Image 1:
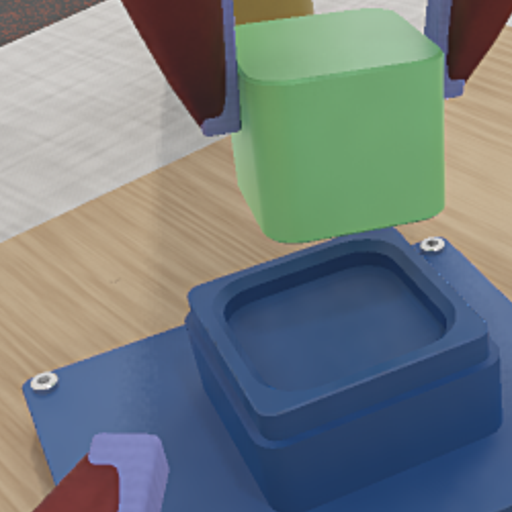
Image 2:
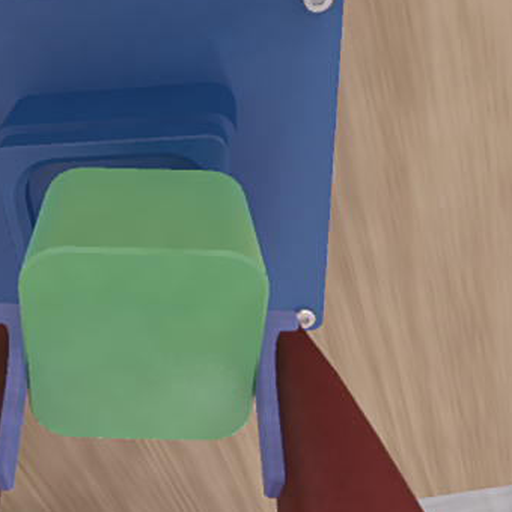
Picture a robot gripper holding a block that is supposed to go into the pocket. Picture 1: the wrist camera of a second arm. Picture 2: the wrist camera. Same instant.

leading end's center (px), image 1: [338, 195]
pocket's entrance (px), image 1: [331, 308]
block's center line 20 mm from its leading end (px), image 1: [331, 98]
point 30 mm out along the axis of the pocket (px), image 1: [309, 180]
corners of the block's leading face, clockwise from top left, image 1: [235, 177], [394, 150], [451, 215], [273, 249]
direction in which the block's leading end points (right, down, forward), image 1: [0.04, 0.79, 0.61]
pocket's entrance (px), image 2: [119, 245]
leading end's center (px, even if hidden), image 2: [144, 258]
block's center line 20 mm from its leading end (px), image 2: [142, 316]
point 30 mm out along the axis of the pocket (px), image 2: [99, 329]
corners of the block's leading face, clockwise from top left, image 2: [47, 169], [245, 173], [228, 335], [56, 331]
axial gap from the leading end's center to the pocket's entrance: 19.5 mm
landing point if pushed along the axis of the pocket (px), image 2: [152, 208]
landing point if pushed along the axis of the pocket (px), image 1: [351, 274]

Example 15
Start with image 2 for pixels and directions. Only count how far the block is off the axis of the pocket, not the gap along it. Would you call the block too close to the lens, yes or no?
Yes

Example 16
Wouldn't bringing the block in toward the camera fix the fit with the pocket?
No

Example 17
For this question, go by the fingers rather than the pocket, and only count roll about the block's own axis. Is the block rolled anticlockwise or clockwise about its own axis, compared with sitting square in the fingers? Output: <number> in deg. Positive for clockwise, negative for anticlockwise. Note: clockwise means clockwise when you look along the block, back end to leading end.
0

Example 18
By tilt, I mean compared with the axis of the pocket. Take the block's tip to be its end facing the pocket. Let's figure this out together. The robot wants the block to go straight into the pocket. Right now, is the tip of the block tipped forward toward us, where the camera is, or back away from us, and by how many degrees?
Back away from us, 5 degrees.

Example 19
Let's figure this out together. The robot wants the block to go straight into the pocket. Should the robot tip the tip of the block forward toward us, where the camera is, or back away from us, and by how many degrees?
Forward toward us, 5 degrees.

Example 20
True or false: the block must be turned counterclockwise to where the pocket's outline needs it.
True

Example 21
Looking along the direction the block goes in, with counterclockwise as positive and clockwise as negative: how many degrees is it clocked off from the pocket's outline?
-7°

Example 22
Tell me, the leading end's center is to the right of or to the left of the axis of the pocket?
right

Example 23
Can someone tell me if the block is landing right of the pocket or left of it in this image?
It's landing right of it.

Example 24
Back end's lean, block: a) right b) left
a

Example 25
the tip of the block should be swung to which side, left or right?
right
